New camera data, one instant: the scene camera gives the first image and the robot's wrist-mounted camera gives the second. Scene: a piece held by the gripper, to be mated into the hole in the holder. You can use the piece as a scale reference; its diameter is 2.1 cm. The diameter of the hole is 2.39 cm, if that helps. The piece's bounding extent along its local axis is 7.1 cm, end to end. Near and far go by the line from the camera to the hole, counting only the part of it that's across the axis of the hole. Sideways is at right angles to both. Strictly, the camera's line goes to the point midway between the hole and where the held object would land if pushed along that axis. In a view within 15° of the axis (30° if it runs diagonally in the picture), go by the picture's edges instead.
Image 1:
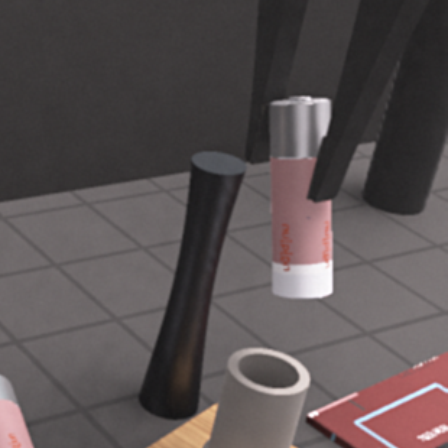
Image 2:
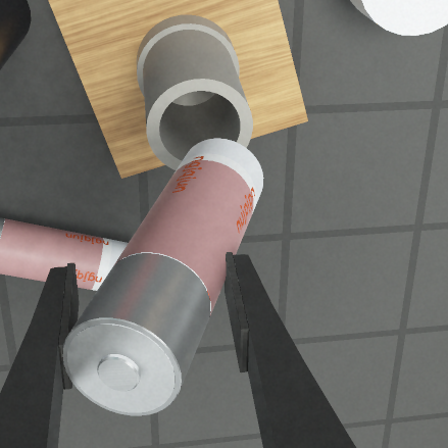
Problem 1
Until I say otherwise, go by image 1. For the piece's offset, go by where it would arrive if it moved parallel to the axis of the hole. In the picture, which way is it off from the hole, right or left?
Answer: right
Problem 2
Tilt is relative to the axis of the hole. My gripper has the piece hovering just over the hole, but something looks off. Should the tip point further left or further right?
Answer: Further left.
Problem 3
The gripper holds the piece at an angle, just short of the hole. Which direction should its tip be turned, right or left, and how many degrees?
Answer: Left, 14.9 degrees
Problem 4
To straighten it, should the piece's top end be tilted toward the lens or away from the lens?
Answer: Toward the lens, 14.8 degrees.
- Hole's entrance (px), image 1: (268, 370)
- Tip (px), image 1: (302, 292)
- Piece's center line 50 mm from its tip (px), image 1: (300, 157)
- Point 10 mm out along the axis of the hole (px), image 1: (274, 349)
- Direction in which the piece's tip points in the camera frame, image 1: [0.07, 0.97, 0.21]
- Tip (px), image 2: (222, 175)
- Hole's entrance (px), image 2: (200, 128)
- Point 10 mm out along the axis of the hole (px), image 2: (203, 143)
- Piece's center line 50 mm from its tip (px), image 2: (158, 297)
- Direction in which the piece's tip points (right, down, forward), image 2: [0.20, -0.43, 0.88]
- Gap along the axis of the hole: 35.6 mm
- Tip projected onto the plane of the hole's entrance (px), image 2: (208, 115)
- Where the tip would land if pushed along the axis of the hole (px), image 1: (280, 371)
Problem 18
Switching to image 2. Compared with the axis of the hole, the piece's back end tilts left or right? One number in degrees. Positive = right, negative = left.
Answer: -20.2
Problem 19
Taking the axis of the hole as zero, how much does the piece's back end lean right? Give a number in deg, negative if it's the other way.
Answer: -20.2
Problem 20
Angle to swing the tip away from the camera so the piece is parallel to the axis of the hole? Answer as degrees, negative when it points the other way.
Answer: -5.2
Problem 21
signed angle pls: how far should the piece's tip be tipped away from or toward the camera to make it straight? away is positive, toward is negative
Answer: -5.2°
